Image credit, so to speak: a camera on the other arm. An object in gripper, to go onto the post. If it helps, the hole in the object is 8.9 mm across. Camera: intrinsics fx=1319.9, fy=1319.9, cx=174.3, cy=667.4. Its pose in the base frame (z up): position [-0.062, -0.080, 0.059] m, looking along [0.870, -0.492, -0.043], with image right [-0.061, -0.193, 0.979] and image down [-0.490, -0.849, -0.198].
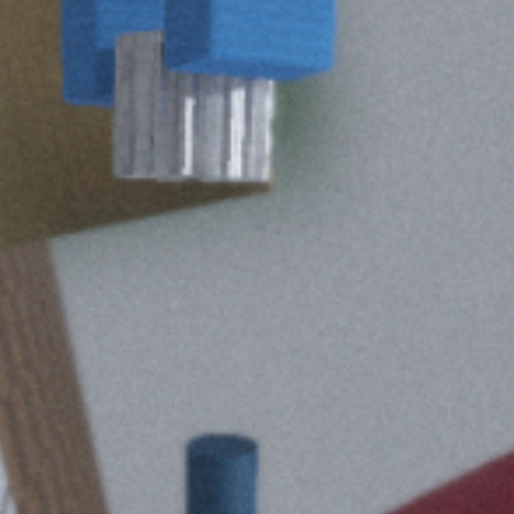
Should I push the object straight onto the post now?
Not yet. Tilt the object's rear end 11° towards the camera, pivoting on its leading end. Shift the object 4 mm right and 7 mm towards the camera. Then slide it straight on.

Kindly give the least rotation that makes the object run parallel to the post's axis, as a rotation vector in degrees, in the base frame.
[-2, -2, 11]

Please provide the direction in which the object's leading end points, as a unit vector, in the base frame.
[-0.19, -0.95, -0.23]

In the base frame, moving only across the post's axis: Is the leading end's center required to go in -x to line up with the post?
Yes

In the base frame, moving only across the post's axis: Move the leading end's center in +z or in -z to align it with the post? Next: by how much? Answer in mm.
+z, 3 mm
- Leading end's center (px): [190, 177]
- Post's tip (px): [222, 445]
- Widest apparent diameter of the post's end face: 73 px
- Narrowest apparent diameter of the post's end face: 25 px
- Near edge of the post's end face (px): [222, 458]
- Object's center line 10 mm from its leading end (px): [193, 79]
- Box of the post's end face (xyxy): [185, 432, 258, 457]
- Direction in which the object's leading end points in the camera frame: [-0.03, 0.95, 0.31]
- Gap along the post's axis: 29 mm
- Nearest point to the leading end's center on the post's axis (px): [226, 189]
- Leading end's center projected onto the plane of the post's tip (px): [188, 425]
